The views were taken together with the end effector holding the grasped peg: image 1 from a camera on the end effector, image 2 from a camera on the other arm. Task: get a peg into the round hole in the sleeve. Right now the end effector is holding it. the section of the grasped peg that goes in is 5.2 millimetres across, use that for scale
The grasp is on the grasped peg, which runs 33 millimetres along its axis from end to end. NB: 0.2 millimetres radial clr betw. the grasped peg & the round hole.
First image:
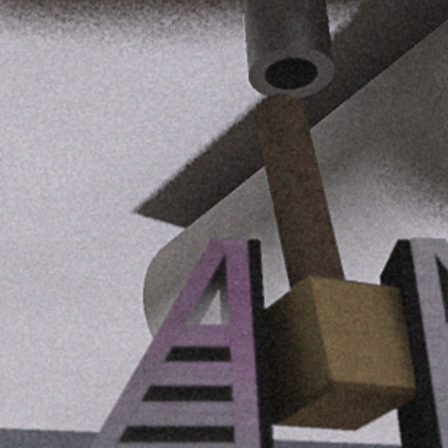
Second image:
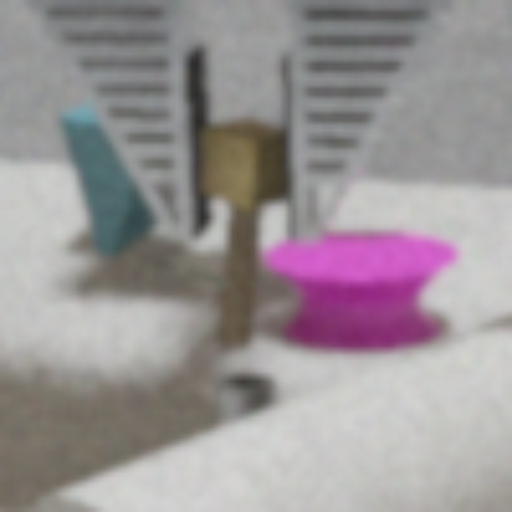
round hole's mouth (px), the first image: (291, 74)
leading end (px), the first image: (277, 103)
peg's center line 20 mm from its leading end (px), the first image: (315, 275)
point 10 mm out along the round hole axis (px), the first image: (298, 151)
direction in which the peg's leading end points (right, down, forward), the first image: [-0.11, -0.84, 0.54]
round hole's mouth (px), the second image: (245, 381)
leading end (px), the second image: (234, 347)
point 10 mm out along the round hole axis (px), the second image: (244, 317)
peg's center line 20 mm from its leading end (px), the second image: (244, 217)
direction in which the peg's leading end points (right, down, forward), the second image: [-0.08, 0.91, 0.40]
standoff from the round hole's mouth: 5 mm
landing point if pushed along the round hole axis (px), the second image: (235, 378)
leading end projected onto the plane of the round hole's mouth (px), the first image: (274, 66)
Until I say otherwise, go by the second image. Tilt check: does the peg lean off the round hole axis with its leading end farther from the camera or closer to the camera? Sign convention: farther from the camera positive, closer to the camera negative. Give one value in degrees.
+1.6
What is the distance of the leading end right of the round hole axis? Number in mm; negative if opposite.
-2
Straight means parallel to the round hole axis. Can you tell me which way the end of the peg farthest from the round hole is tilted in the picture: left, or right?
Right
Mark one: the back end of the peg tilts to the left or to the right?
right
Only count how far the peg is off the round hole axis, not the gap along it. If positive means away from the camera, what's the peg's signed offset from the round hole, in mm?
+2 mm
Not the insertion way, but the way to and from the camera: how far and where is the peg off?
2 mm too far from the camera
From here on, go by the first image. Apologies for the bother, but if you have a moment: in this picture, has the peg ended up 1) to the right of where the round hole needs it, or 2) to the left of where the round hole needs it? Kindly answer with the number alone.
2
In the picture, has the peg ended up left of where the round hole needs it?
Yes
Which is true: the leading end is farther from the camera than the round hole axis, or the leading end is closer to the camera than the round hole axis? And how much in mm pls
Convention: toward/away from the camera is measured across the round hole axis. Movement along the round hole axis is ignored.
2 mm closer
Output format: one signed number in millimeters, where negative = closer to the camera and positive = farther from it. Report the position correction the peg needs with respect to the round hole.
2
